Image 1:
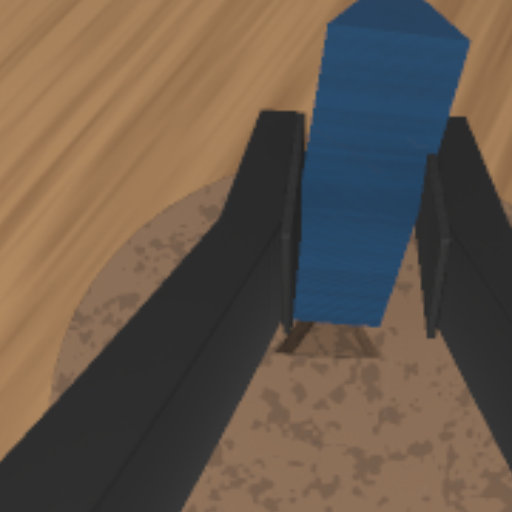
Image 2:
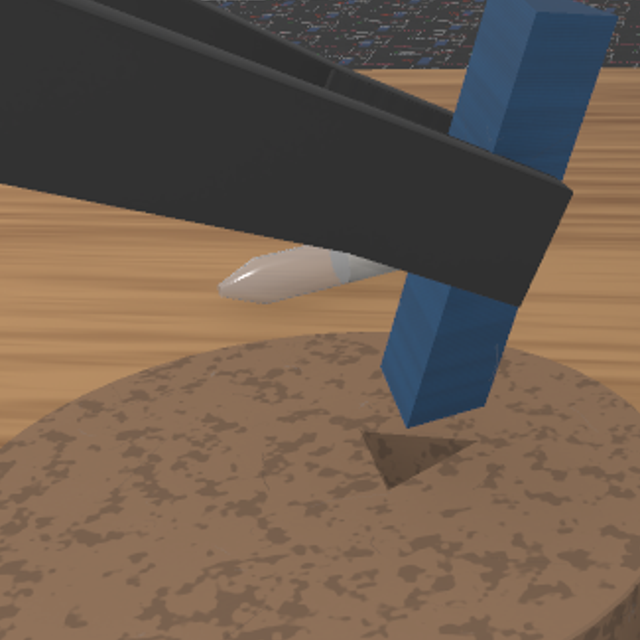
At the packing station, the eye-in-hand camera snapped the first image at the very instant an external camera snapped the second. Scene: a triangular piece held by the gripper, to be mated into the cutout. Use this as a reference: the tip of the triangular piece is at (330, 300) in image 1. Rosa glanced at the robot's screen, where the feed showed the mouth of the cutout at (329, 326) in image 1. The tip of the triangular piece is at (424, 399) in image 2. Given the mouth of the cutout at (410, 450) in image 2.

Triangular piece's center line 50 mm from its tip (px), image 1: (378, 98)
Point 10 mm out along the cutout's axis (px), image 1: (329, 312)
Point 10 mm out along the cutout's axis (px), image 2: (406, 395)
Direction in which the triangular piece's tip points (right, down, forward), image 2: [-0.28, 0.84, 0.47]
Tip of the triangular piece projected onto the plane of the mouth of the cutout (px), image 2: (427, 447)
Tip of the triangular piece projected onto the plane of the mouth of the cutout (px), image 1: (330, 313)
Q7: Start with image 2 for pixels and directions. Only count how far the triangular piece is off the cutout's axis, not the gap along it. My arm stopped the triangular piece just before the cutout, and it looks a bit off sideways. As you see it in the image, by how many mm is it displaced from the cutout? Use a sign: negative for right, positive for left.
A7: -2.8 mm
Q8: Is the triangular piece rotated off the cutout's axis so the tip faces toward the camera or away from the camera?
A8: Away
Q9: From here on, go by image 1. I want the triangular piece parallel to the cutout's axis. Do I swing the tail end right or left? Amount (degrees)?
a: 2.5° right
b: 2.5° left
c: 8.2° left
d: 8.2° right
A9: c
